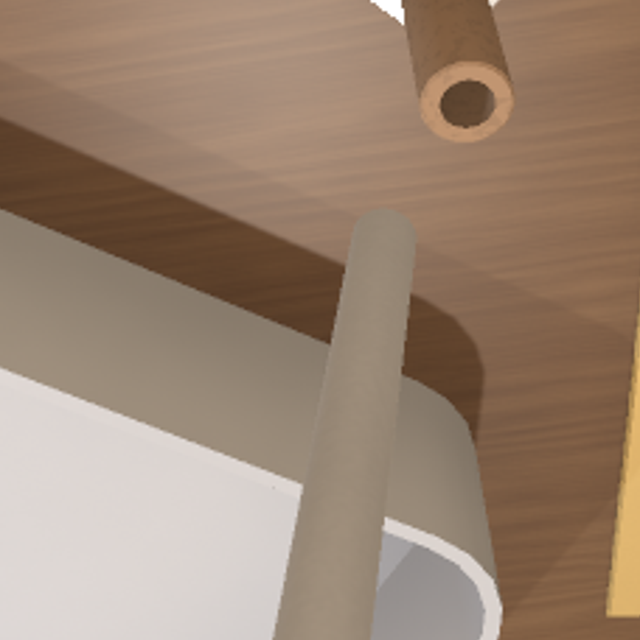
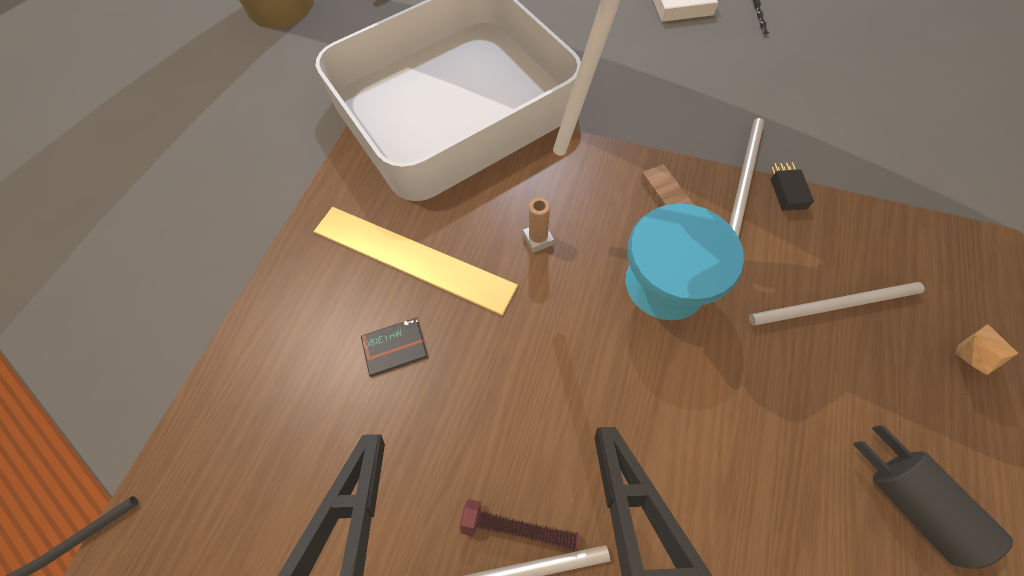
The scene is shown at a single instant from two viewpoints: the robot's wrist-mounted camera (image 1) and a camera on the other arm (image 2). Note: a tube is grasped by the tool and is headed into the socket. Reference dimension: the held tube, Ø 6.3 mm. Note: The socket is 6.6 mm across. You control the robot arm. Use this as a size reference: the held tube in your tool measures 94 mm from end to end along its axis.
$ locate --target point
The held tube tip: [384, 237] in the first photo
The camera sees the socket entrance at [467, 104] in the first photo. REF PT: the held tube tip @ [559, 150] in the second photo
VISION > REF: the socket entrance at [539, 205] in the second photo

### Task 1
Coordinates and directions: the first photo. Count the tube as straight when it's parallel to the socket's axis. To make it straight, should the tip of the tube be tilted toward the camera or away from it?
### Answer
The tip should be tilted 10° toward the camera.
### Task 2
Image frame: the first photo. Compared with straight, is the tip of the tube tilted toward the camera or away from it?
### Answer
The tip is tilted 10° away from the camera.
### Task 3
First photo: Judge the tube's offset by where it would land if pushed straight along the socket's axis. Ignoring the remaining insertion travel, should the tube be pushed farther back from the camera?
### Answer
Yes.
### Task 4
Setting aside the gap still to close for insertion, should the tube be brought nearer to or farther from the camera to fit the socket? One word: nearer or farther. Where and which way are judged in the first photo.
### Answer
farther
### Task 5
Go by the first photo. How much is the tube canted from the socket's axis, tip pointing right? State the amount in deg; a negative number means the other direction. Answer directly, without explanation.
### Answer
7
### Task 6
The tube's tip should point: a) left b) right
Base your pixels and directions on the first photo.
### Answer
a
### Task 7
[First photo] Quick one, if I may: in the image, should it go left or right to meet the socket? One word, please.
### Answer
right
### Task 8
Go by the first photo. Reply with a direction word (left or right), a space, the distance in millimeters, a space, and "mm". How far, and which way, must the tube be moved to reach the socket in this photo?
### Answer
right 11.1 mm
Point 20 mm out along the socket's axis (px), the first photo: [489, 200]
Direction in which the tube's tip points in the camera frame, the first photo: [0.15, -0.39, 0.91]
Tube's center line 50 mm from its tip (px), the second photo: [591, 55]
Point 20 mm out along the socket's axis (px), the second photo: [540, 182]
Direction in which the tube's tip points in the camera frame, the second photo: [-0.15, 0.48, 0.86]
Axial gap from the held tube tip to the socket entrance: 32.2 mm
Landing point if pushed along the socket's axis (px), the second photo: [556, 191]
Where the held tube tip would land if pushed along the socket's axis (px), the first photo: [364, 75]
